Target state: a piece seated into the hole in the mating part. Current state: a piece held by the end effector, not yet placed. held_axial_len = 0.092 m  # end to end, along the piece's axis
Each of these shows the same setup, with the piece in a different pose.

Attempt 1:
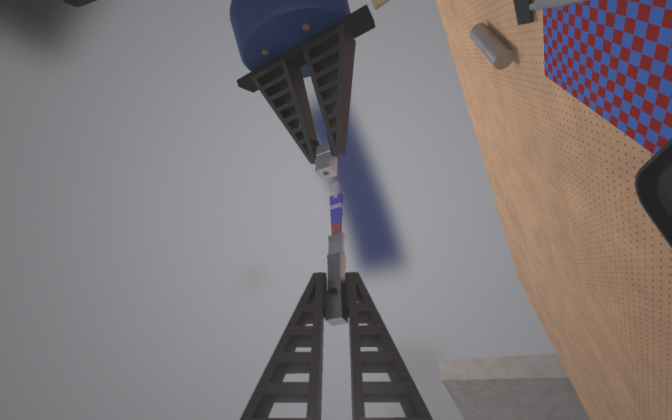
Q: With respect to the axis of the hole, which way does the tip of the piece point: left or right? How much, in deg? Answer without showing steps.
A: 0°
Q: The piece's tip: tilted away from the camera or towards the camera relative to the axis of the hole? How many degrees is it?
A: 16° away
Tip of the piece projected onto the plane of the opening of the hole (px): [336, 170]
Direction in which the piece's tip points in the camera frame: [0.00, -0.72, 0.70]

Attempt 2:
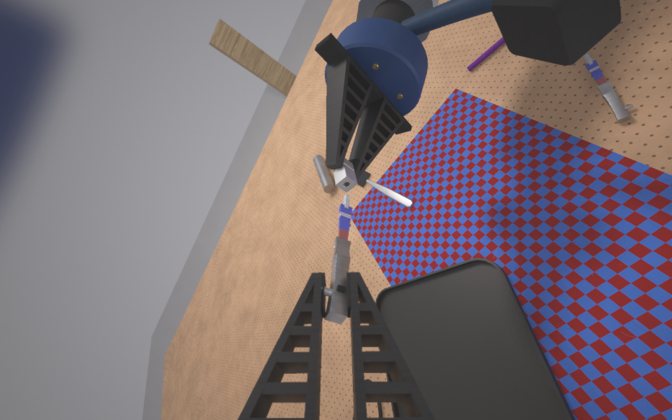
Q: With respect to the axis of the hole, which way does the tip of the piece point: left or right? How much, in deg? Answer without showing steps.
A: 9° right
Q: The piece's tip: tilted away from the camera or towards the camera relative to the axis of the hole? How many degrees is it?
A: 15° away
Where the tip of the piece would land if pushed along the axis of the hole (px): [344, 186]
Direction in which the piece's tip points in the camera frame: [0.09, -0.60, 0.80]

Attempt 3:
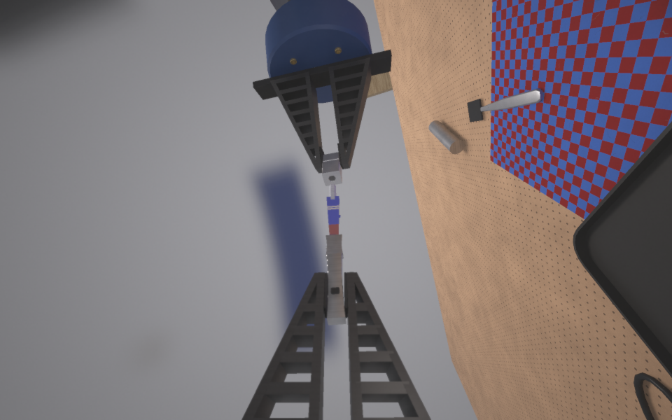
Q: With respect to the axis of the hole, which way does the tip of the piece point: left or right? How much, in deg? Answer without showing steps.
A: 2° left
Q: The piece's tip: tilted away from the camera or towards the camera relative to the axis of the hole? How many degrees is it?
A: 2° away
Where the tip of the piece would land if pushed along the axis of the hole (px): [332, 179]
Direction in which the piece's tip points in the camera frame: [-0.03, -0.70, 0.72]

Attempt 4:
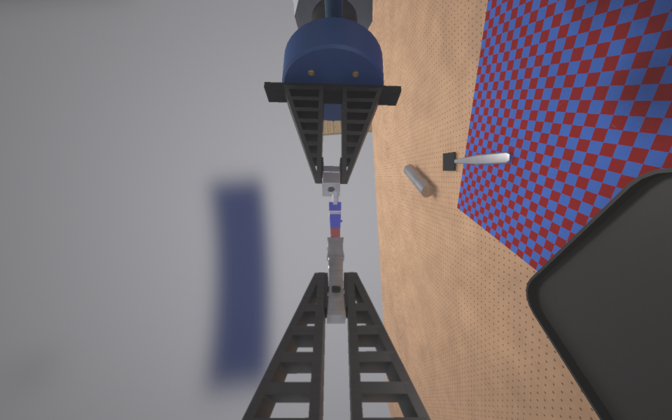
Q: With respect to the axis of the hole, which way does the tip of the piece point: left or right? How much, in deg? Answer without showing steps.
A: 0°
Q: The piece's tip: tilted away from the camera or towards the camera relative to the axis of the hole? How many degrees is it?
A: 0°
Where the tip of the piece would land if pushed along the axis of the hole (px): [334, 192]
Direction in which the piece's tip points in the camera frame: [-0.01, -0.63, 0.77]

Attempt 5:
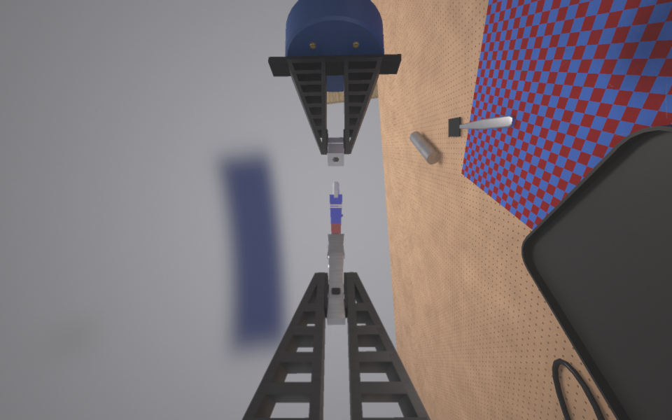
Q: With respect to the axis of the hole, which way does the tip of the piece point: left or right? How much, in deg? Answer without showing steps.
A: 0°
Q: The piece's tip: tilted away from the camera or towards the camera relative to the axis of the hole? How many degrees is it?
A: 0°
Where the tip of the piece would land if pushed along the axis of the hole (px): [335, 159]
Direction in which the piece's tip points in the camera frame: [0.00, -0.72, 0.70]

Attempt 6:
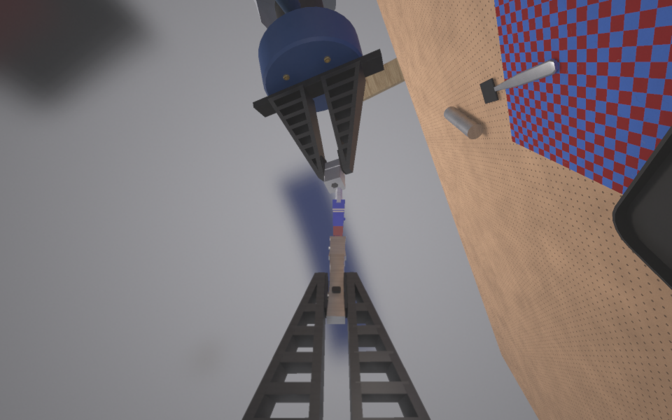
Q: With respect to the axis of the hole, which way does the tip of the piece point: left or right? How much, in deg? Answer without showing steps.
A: 1° right
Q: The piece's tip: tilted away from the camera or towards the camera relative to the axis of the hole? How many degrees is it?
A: 4° away
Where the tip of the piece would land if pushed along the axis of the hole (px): [338, 184]
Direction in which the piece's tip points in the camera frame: [0.02, -0.66, 0.75]

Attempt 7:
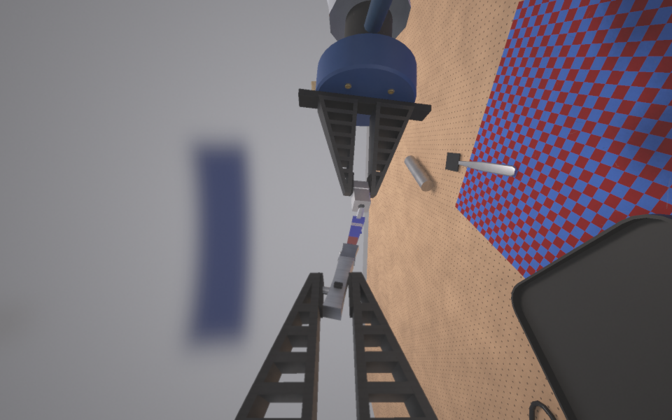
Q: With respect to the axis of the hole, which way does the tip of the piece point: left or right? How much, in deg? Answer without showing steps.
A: 10° right
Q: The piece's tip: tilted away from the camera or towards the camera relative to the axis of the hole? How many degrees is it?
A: 19° away
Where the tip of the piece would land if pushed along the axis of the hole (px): [360, 204]
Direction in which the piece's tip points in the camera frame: [0.22, -0.47, 0.86]

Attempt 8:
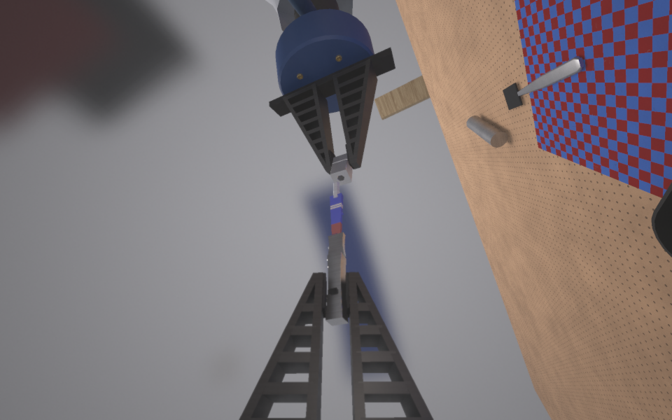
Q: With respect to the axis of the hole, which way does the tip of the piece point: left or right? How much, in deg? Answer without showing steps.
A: 6° left
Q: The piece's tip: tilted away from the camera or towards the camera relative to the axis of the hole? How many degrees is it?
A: 3° towards
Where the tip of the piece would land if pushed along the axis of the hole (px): [337, 175]
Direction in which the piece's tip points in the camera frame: [0.00, -0.72, 0.70]
